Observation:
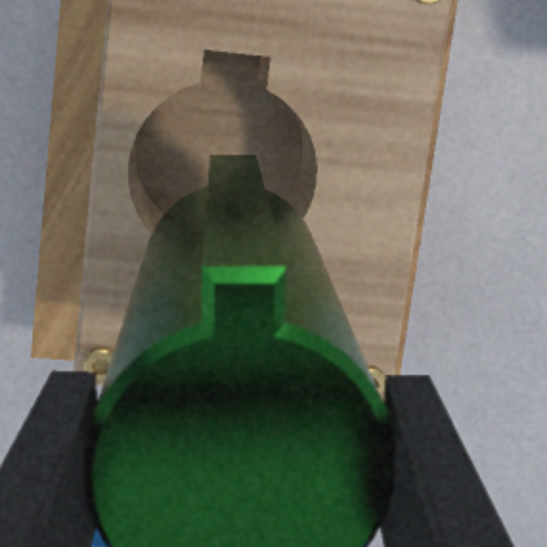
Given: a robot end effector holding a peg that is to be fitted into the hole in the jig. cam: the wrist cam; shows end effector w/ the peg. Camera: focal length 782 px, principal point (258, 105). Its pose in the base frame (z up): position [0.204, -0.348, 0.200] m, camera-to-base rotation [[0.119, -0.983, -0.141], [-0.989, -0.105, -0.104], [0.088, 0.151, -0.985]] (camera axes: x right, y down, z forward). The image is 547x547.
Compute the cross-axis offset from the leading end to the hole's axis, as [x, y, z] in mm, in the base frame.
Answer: [15.5, 2.9, 0.0]
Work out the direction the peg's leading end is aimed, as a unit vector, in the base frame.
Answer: [-0.04, -0.04, -1.00]
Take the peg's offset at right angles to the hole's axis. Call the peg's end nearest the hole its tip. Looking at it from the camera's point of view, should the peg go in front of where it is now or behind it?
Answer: front
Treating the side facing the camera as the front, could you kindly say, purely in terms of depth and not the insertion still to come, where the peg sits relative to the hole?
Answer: Behind it
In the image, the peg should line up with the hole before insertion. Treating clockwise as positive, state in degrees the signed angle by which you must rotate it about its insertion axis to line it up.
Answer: +6°
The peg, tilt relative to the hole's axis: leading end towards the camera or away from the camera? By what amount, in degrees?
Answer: away, 3°
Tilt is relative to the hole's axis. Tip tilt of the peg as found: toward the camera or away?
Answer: As found, the tip is tilted 3° away from the camera.
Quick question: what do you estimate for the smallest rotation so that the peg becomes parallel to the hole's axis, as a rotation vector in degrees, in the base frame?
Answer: [2, -2, 0]
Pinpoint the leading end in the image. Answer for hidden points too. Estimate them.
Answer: (231, 266)
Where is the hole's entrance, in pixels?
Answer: (223, 173)
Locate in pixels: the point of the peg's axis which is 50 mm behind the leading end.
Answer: (237, 394)
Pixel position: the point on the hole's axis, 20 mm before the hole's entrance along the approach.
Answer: (228, 202)
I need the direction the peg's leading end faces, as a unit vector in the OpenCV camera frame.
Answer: [-0.05, -0.11, 0.99]
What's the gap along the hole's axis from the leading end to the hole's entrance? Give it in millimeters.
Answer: Unclear from nearly end-on: about 1 to 17 mm. A side view would help.
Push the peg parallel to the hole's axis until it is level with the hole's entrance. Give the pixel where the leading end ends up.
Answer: (229, 252)
